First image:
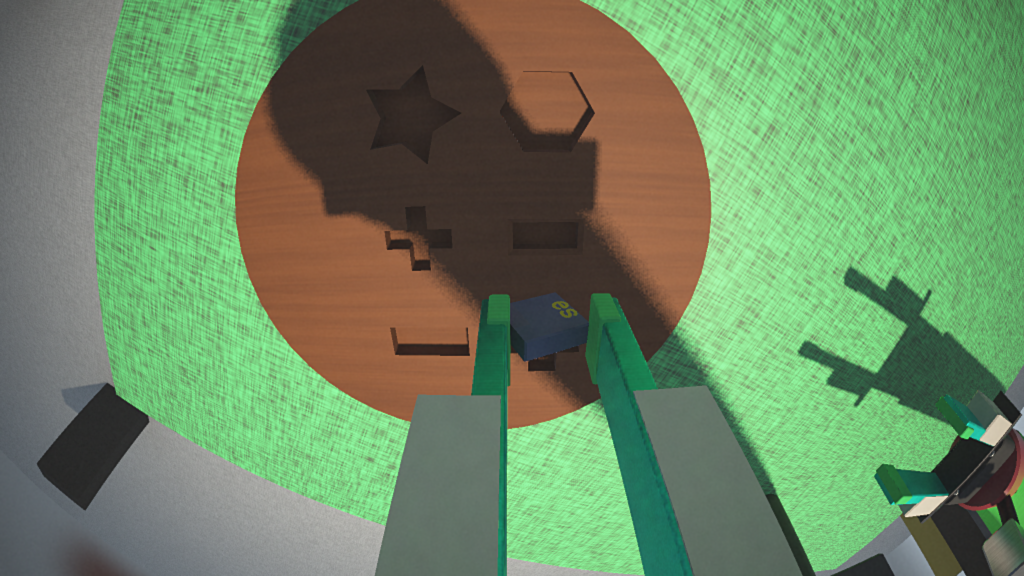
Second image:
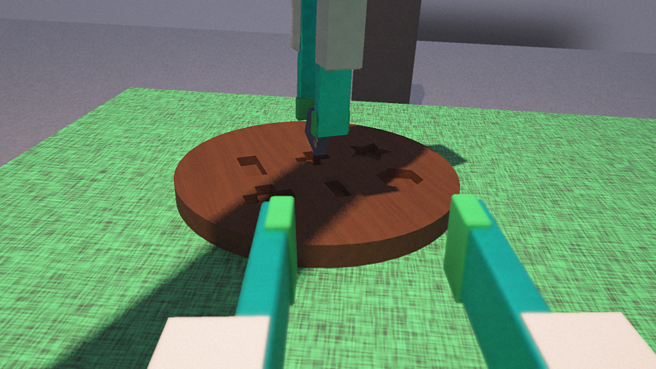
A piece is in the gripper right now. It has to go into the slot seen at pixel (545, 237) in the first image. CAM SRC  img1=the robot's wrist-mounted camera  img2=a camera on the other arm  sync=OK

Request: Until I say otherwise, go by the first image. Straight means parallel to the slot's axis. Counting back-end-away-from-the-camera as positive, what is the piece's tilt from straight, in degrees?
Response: 6 degrees
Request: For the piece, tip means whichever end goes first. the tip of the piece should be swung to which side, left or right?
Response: right
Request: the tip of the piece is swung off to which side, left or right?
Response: left
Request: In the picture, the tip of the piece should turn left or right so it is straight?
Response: right
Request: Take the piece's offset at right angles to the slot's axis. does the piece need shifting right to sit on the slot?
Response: yes
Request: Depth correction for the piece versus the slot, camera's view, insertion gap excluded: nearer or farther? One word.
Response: nearer
